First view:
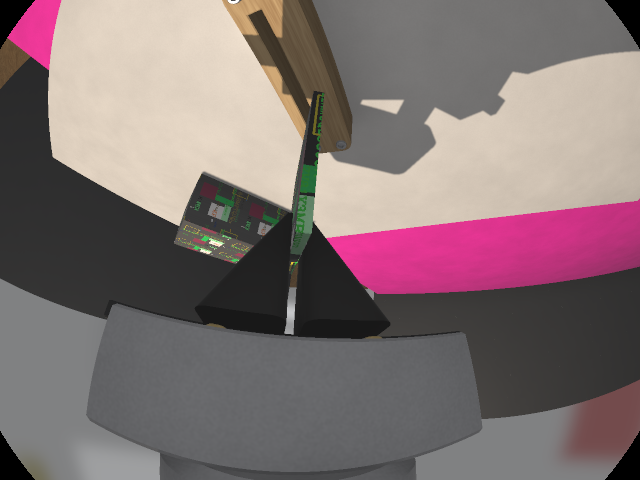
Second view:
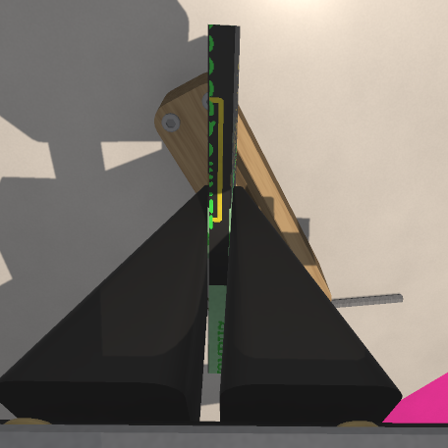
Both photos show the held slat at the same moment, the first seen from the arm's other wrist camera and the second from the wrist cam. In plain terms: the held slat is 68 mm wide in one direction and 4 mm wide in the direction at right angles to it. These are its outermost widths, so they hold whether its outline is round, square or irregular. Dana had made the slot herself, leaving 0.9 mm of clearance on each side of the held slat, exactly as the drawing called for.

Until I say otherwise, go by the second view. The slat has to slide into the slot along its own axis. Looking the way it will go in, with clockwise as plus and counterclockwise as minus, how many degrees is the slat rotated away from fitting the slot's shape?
+29.4°
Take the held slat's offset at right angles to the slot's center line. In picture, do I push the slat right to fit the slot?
Yes
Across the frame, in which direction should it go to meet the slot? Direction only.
right
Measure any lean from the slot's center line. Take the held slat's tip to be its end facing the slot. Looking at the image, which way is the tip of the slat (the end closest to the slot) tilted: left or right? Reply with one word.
right
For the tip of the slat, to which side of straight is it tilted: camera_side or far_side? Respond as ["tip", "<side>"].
["tip", "far_side"]
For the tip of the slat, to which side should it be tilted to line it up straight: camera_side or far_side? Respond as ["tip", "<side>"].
["tip", "camera_side"]
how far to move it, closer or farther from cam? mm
farther, 29.8 mm
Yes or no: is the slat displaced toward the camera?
Yes
